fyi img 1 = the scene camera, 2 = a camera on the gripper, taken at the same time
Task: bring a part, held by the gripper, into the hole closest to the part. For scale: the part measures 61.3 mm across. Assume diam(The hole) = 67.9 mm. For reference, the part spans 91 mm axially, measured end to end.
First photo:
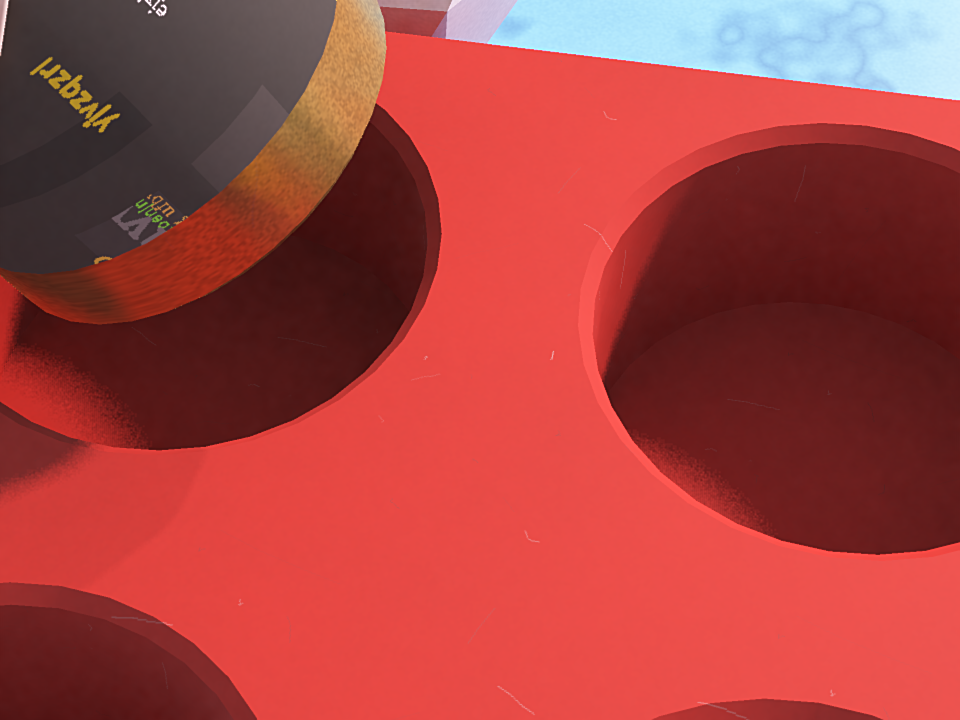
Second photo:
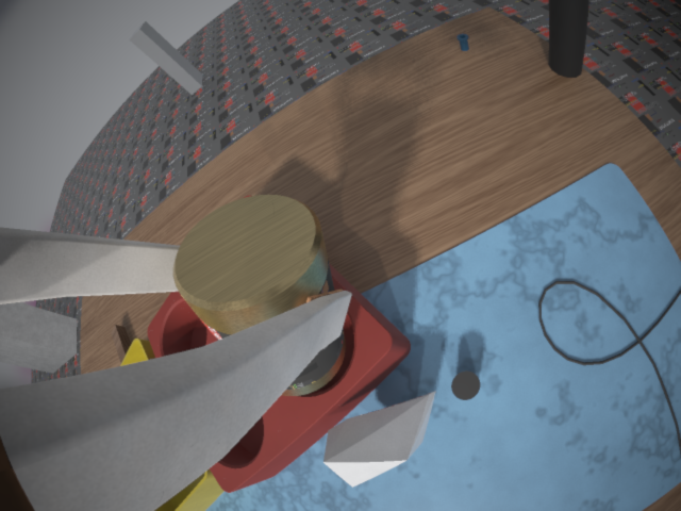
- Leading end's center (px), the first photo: (194, 136)
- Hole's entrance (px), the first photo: (180, 235)
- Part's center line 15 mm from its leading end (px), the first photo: (127, 66)
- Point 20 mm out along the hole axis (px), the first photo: (159, 137)
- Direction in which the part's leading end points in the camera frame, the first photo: [0.47, 0.51, 0.72]
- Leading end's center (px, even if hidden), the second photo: (295, 349)
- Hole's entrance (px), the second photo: (304, 342)
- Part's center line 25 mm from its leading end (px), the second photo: (284, 328)
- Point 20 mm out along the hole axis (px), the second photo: (287, 338)
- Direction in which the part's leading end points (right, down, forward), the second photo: [0.13, 0.67, 0.73]
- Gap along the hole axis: 14.4 mm
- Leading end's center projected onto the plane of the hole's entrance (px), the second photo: (307, 350)
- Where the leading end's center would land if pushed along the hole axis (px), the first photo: (208, 206)
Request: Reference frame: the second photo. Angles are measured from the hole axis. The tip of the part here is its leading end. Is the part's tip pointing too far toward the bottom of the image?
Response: Yes
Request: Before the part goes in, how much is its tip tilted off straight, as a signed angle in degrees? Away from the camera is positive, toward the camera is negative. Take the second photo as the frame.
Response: +14°
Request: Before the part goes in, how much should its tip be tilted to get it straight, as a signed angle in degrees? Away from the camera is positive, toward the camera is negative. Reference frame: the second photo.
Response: -14°
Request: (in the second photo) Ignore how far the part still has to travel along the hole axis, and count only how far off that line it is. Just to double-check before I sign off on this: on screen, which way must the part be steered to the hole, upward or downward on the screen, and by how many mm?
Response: Upward, 5.4 mm
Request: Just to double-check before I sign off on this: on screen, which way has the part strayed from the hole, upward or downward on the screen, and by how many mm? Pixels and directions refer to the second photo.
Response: Downward, 5.4 mm
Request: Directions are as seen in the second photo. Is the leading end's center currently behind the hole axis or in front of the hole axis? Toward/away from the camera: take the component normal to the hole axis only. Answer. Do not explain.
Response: In front
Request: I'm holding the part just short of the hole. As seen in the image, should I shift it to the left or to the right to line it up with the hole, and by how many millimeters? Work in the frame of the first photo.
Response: To the left, 4.5 mm
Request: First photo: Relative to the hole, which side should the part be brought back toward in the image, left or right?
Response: Left
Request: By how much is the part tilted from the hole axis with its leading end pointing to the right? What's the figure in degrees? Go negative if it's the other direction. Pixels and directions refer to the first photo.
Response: +27
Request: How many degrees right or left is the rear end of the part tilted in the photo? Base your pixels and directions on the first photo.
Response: 27° left.
